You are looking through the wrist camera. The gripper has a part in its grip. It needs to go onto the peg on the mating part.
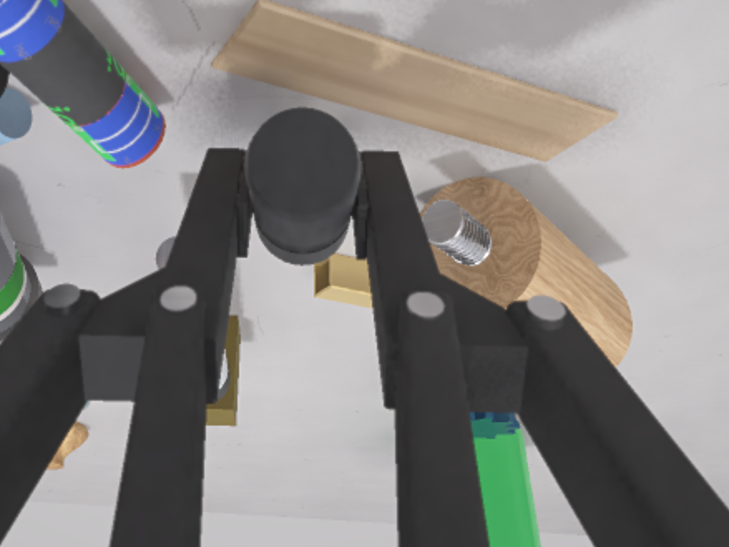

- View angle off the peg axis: 22.2°
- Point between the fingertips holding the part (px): (302, 174)
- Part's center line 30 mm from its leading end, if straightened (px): (306, 140)
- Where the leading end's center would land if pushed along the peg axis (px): (299, 257)
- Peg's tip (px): (176, 256)
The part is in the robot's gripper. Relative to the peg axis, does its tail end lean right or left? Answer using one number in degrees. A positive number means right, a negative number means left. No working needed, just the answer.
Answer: -3.0
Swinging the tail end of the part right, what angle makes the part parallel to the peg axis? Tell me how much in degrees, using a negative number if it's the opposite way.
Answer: 3.0
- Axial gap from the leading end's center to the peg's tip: 21 mm
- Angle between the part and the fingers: 46.5°
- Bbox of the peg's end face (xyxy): [155, 236, 197, 277]
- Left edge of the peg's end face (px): (155, 259)
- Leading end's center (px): (302, 216)
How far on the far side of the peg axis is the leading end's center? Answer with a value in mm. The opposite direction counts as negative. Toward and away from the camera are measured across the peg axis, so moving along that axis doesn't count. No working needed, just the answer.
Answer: -4
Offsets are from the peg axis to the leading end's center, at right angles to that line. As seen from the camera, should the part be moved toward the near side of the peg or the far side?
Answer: far
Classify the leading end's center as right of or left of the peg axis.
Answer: Right
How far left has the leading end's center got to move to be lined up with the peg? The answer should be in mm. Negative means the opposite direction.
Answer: 26
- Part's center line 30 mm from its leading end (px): (302, 174)
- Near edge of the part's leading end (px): (309, 265)
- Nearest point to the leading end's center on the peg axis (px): (166, 214)
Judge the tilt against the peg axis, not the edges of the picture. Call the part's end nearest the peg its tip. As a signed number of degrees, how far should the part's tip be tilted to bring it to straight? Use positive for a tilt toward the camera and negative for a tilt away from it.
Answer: +11.2°
